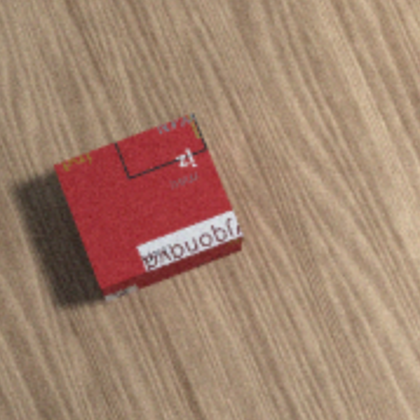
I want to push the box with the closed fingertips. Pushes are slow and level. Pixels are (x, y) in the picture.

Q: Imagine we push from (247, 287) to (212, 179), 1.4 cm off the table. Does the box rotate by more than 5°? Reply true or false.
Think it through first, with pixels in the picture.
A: In the picture, it goes mostly up.
The center of mass is at (149, 208).
The push's line passes right of the center of mass.
Pushing up, right of the center of mass, turns it counterclockwise.
Answer: true
